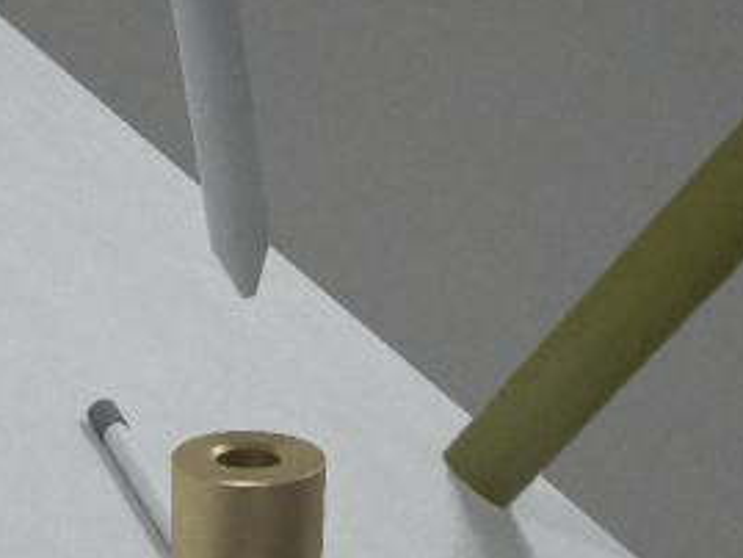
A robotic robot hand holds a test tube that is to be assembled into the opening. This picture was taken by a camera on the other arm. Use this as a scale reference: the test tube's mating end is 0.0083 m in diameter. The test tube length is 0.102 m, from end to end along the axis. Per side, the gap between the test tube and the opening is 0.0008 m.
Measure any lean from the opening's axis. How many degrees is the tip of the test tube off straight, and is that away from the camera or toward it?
5°, away from the camera
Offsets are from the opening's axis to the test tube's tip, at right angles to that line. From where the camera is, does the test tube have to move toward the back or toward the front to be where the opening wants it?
front
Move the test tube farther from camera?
No
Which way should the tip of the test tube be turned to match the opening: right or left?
Left
